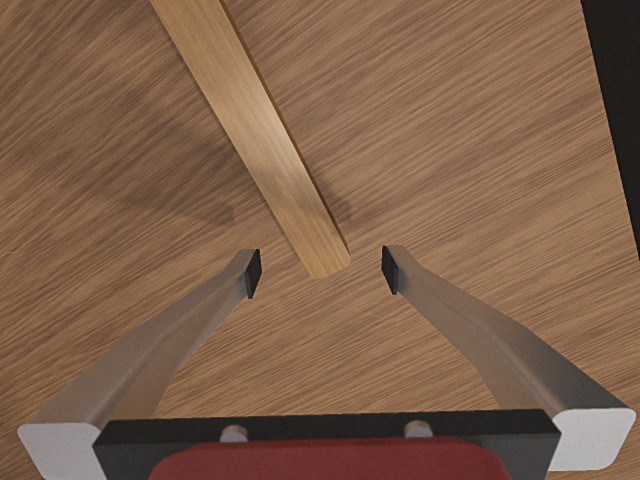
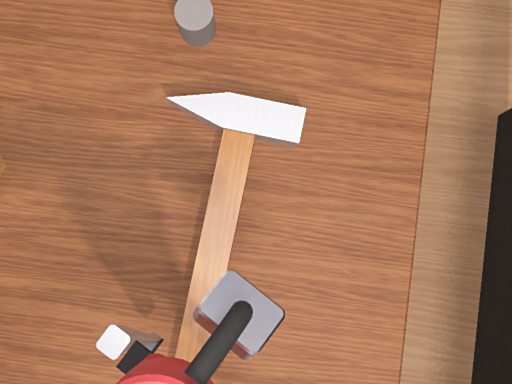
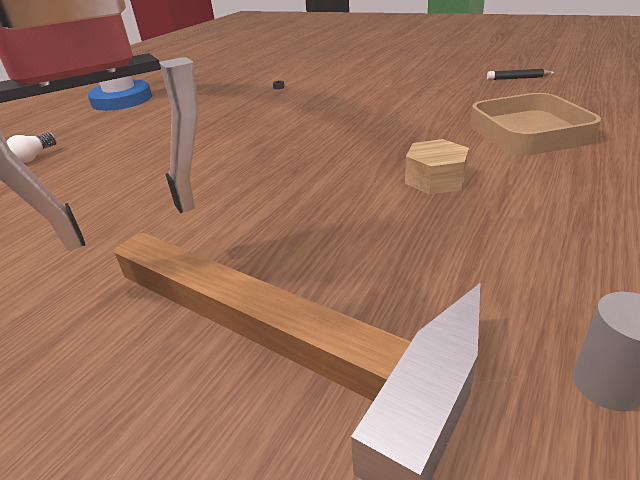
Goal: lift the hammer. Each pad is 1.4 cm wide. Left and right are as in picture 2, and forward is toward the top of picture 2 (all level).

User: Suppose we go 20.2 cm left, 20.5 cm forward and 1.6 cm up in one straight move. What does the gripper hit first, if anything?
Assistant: Nothing
